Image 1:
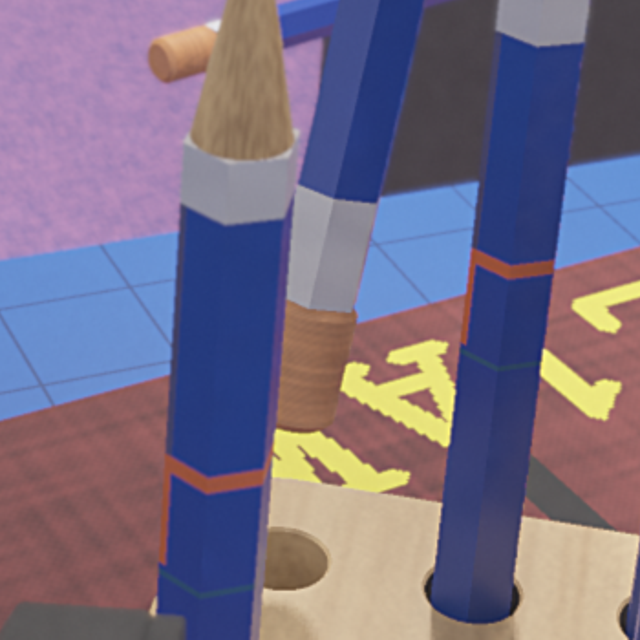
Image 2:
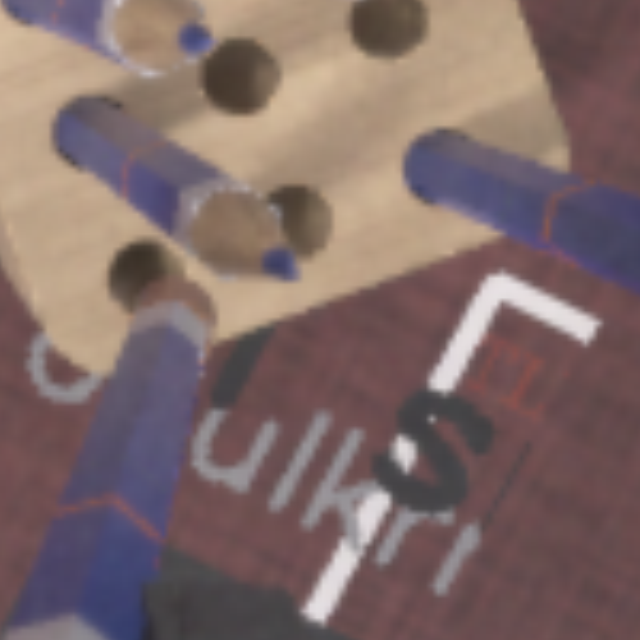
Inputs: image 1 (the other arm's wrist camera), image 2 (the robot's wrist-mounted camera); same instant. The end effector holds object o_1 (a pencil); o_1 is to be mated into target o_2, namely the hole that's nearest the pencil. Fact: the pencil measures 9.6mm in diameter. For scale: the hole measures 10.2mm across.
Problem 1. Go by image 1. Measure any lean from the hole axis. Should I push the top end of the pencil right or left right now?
Left

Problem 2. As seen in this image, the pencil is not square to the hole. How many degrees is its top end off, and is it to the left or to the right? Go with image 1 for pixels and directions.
8 degrees, to the right

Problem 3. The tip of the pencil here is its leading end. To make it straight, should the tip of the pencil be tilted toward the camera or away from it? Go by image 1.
The tip should be tilted 15° away from the camera.
